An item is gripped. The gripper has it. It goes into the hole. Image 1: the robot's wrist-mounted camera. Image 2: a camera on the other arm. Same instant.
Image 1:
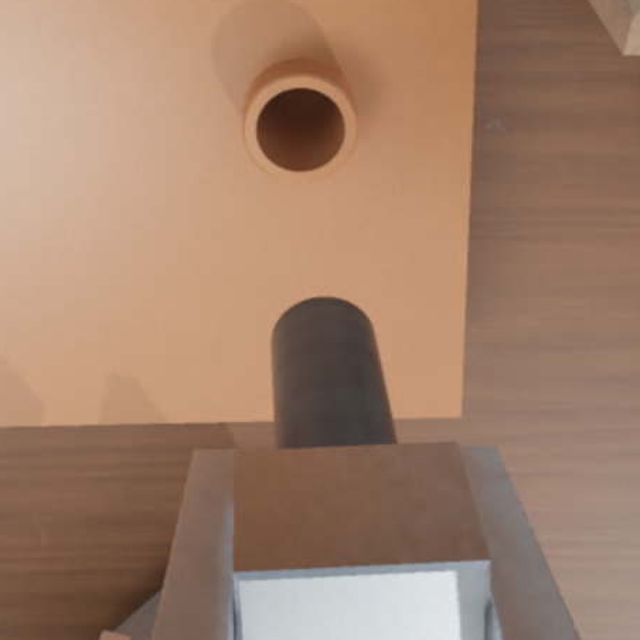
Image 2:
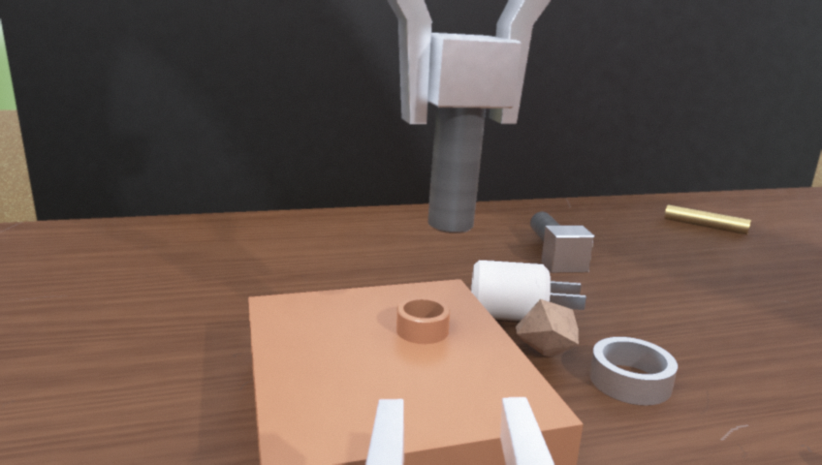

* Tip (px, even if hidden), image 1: (322, 338)
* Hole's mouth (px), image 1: (300, 130)
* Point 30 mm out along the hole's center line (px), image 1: (306, 211)
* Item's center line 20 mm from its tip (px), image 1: (334, 432)
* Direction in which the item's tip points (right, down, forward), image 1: [-0.02, -0.36, 0.93]
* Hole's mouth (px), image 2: (423, 308)
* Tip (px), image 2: (450, 226)
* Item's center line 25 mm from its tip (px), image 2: (457, 142)
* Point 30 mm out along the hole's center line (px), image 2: (427, 224)
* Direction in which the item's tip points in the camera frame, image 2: [-0.06, 0.94, 0.35]
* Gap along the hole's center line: 35 mm
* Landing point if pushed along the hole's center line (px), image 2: (443, 330)
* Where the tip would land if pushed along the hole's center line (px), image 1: (313, 224)
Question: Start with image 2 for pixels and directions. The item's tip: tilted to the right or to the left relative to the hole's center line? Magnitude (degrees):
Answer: 1.4° left
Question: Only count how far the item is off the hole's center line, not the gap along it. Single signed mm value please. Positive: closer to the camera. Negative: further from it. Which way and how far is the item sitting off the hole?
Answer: 14
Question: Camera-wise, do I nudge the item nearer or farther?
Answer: farther
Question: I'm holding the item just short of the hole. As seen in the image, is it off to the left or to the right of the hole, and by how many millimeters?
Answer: To the right, 7 mm
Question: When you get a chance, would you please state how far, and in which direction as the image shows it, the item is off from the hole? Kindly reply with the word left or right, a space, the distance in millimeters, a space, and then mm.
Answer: right 7 mm
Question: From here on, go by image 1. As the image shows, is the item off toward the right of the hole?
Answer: Yes
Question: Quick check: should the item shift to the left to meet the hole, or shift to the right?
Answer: It should shift to the left.
